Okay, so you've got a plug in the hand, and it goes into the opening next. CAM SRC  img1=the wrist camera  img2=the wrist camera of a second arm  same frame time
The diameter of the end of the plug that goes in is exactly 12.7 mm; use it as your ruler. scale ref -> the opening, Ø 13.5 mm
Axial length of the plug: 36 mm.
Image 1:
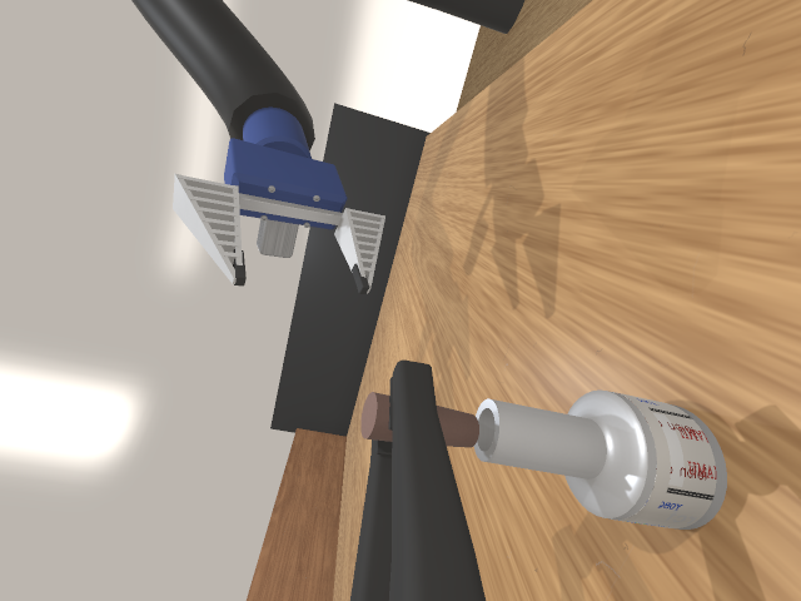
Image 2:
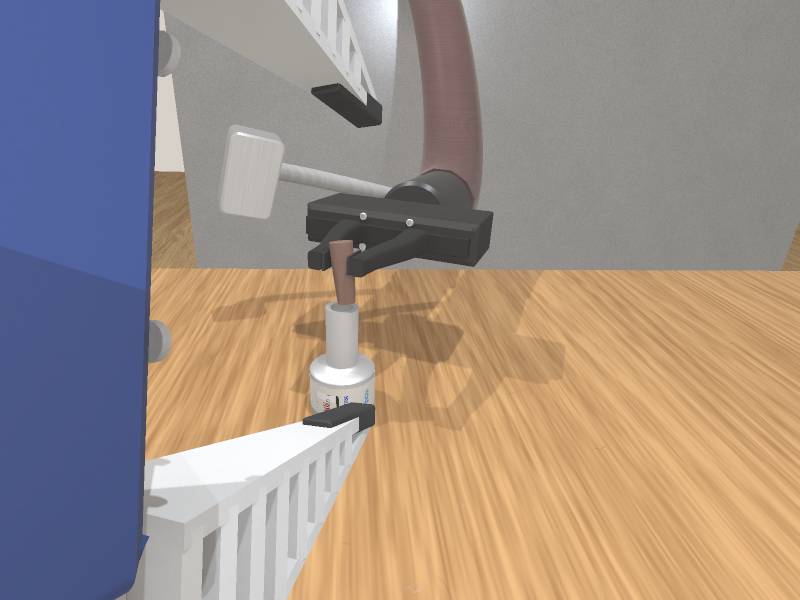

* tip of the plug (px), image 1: [470, 430]
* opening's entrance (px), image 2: [341, 307]
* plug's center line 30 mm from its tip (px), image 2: [341, 251]

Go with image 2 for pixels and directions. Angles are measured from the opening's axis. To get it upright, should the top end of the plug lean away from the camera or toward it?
toward

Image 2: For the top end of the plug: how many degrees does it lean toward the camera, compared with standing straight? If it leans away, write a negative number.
-10°
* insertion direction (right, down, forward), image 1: [0.96, 0.22, 0.15]
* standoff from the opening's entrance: 3.8 mm

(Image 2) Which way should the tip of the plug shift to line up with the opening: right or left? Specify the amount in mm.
left, 2.8 mm
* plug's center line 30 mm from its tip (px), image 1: [386, 417]
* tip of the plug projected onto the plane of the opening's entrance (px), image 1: [480, 432]

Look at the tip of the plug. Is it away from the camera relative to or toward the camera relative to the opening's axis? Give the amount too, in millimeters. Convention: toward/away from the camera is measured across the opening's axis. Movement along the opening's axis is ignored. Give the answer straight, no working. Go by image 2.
toward, 2.1 mm

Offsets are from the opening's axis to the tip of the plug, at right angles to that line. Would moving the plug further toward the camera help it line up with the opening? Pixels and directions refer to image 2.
No
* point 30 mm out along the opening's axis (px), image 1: [395, 412]
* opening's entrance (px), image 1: [485, 429]
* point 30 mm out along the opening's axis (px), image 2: [341, 258]
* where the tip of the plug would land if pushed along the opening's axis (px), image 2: [346, 308]

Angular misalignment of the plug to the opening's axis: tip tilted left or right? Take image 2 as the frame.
right

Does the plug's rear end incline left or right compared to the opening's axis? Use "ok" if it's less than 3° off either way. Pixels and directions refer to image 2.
left
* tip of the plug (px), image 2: [346, 302]

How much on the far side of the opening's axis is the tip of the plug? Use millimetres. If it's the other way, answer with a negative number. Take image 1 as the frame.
3.3

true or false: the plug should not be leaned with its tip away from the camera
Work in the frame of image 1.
true

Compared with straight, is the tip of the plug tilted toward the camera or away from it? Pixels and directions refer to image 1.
The tip is tilted 11° away from the camera.
